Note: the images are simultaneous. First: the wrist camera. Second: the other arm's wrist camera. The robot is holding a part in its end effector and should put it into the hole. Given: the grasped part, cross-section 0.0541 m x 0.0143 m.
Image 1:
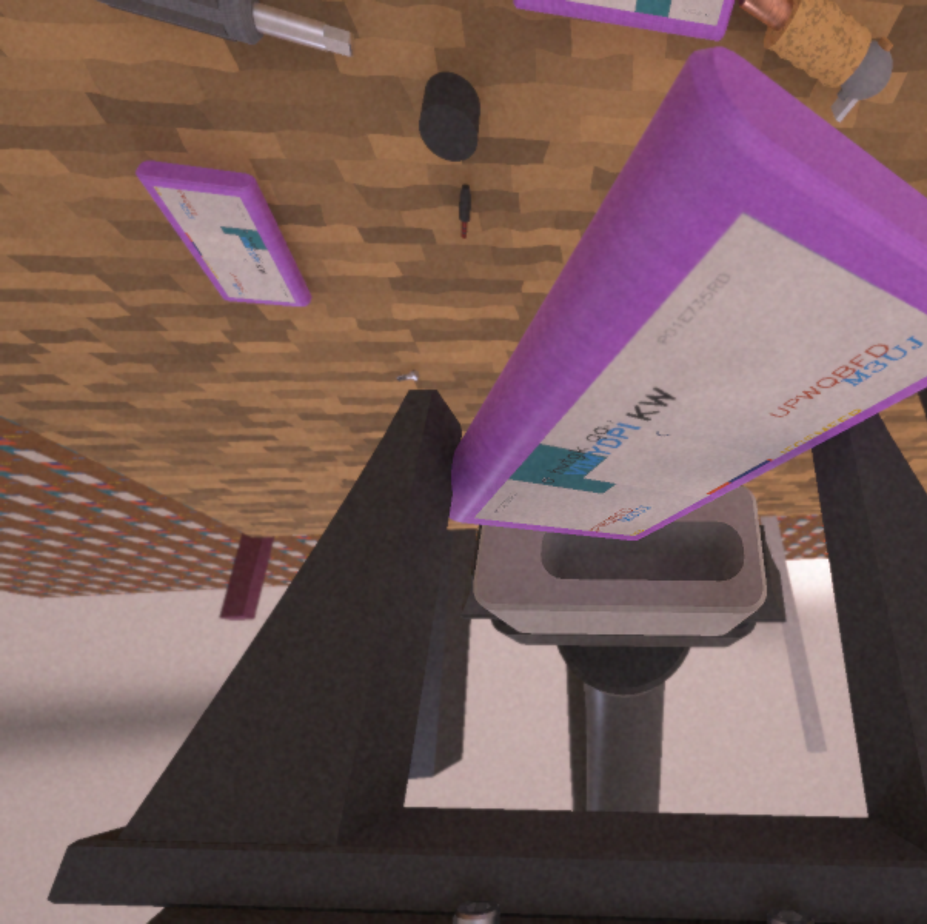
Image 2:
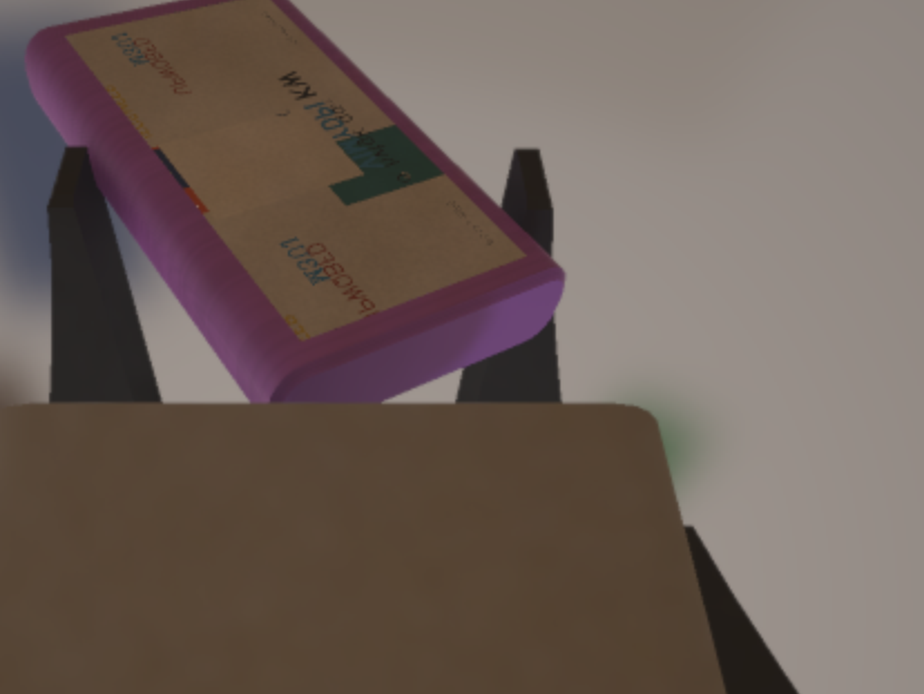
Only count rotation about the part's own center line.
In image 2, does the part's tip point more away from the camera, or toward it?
toward
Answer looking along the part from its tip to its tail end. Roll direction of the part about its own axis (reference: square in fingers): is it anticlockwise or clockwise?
clockwise
